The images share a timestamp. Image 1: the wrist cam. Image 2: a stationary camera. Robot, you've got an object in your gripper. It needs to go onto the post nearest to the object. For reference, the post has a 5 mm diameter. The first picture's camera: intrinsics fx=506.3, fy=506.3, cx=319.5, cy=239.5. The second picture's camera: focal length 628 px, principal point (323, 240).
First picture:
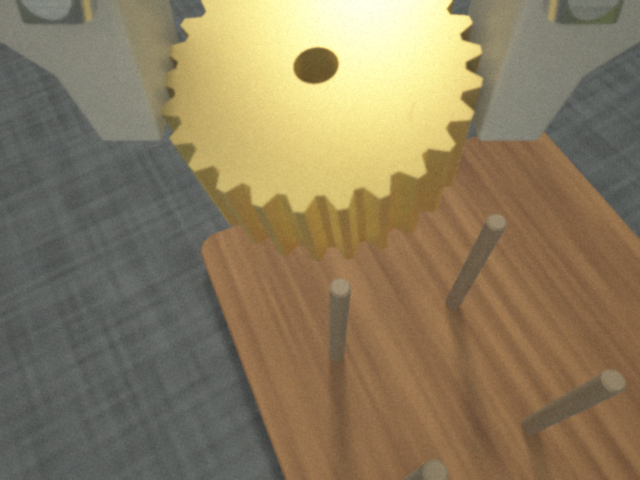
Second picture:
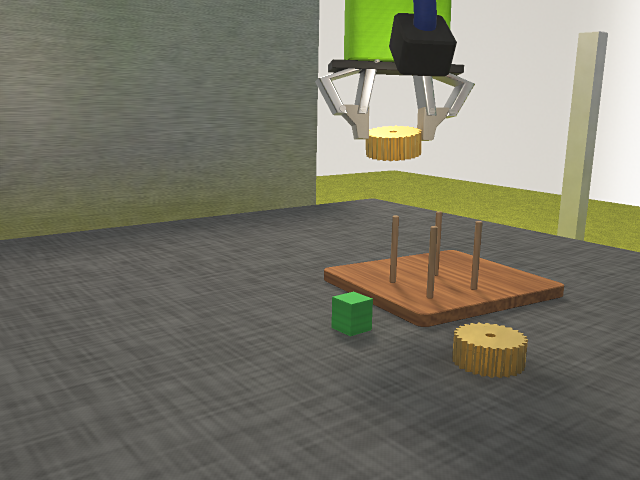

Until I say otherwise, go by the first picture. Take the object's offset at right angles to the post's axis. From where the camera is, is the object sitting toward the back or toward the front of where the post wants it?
back
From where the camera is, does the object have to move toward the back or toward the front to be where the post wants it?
front
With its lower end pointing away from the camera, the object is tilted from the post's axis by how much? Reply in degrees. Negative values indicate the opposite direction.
9
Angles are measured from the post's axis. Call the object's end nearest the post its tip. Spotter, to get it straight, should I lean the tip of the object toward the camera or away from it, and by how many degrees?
Toward the camera, 9°
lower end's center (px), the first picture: (327, 138)
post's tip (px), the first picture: (340, 286)
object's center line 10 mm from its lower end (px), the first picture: (321, 98)
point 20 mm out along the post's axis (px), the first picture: (342, 244)
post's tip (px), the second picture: (395, 216)
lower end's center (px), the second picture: (393, 154)
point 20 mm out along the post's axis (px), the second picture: (397, 189)
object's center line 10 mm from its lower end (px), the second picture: (393, 140)
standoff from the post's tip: 4.61 cm
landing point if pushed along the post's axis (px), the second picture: (390, 214)
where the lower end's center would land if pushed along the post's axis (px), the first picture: (327, 269)
